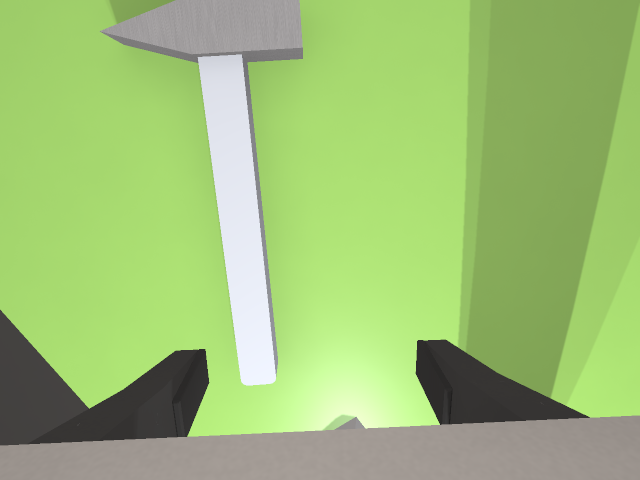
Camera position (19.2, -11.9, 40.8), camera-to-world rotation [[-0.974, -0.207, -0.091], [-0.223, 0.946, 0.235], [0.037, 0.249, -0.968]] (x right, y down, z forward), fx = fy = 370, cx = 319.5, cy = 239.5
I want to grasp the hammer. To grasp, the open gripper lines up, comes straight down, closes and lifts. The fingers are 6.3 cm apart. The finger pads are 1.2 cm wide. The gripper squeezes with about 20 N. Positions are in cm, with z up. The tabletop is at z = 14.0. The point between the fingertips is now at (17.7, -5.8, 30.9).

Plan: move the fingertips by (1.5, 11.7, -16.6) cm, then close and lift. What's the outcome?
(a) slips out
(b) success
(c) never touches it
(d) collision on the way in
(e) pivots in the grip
e

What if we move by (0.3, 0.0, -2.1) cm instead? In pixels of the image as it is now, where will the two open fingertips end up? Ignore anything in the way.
(214, 329) and (390, 322)

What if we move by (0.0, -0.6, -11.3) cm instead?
(258, 245) and (364, 242)

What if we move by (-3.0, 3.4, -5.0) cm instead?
(289, 378) and (425, 372)

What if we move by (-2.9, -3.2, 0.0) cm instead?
(324, 287) and (539, 280)

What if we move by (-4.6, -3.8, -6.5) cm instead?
(358, 229) and (493, 225)

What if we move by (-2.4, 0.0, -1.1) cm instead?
(288, 358) and (474, 351)

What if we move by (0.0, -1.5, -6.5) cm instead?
(248, 255) and (385, 251)

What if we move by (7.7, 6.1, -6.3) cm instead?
(62, 371) and (193, 366)
